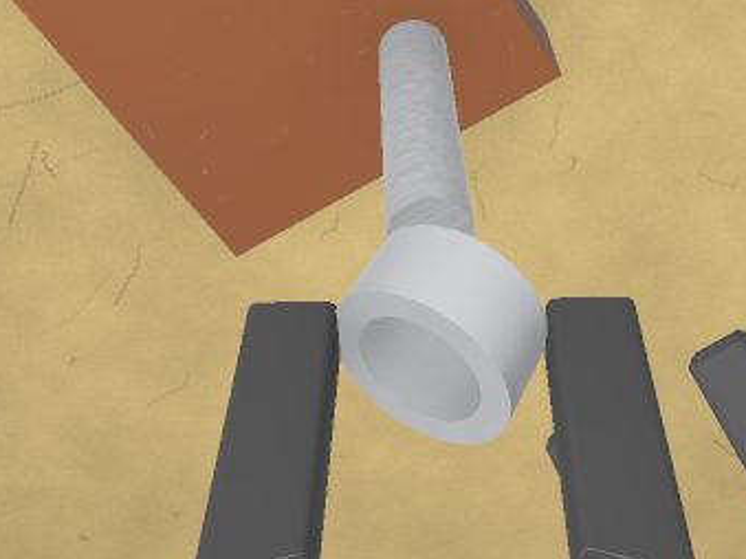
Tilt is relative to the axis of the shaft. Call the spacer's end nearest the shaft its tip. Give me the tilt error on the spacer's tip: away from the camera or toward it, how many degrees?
Toward the camera, 6°
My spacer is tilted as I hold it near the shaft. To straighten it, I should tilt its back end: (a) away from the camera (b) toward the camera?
b
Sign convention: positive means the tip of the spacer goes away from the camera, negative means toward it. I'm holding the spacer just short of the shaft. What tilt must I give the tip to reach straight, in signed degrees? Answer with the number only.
6
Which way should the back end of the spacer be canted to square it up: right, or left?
It should be canted right.
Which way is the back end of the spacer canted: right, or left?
It's canted left.
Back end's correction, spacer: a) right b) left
a
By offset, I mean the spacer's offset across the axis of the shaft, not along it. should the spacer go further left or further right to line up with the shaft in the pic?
further left
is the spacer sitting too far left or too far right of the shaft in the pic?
too far right
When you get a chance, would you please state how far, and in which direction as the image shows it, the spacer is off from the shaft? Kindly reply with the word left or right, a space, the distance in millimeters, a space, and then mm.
right 4 mm
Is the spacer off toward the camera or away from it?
away
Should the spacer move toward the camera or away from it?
toward
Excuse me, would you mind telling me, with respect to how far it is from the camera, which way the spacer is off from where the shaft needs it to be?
Too far from the camera
